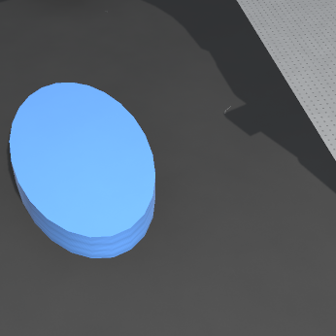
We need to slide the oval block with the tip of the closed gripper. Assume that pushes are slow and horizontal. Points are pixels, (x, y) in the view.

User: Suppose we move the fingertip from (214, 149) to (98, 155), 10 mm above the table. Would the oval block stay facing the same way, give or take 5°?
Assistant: Yes
